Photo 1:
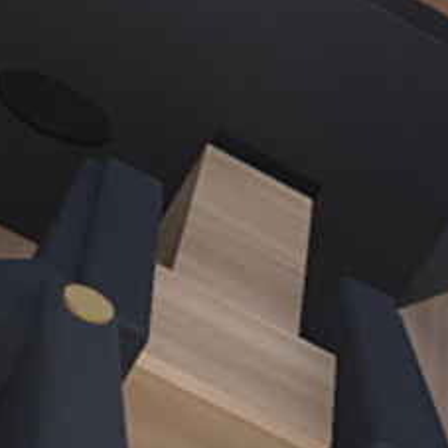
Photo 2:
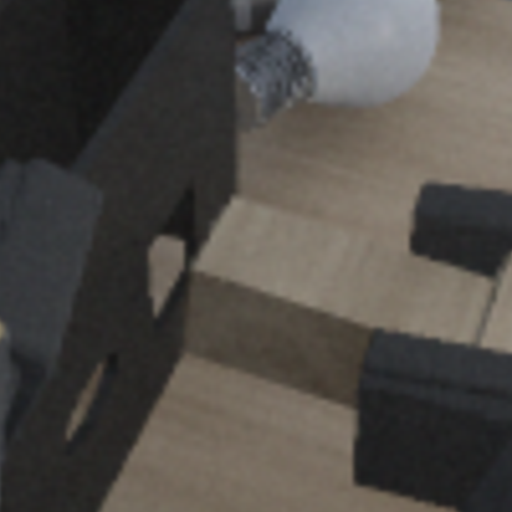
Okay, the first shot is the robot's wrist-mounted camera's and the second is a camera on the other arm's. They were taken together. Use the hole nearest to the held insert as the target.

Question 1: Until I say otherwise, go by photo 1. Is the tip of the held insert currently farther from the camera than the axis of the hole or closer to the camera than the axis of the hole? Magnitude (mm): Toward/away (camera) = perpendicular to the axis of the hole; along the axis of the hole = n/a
1 mm closer
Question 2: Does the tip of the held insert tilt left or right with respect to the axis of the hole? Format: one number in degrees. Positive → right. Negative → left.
+3
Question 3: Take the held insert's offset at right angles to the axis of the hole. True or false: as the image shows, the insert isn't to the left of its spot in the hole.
False
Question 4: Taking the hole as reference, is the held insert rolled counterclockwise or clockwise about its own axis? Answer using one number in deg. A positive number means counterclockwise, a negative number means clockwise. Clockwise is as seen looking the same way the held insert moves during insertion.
-1
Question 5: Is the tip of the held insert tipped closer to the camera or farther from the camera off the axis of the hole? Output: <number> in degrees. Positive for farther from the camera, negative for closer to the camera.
-7
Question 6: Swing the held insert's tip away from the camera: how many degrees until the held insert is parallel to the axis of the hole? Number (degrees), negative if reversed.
+7
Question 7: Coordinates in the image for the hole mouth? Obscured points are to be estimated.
(241, 206)
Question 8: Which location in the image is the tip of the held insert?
(232, 213)
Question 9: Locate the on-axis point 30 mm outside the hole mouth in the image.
(234, 297)
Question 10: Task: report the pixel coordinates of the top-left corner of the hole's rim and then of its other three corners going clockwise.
(217, 128), (322, 184), (264, 279), (161, 227)
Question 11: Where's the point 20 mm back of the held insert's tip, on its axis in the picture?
(216, 289)
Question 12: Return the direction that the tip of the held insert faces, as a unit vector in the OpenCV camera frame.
[0.11, -0.51, 0.86]
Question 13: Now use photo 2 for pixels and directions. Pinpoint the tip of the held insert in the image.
(201, 272)
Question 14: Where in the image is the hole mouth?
(174, 260)
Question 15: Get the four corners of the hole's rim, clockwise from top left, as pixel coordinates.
(192, 177), (197, 267), (155, 342), (148, 251)
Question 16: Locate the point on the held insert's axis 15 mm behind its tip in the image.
(302, 305)
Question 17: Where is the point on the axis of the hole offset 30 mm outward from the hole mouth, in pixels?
(381, 305)
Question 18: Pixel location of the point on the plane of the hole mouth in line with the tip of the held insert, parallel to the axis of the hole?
(171, 265)
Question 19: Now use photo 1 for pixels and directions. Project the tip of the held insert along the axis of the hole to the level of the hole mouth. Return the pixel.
(233, 202)
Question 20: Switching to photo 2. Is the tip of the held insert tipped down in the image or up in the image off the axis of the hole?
up
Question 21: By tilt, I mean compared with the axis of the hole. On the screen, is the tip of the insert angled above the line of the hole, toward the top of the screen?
Yes
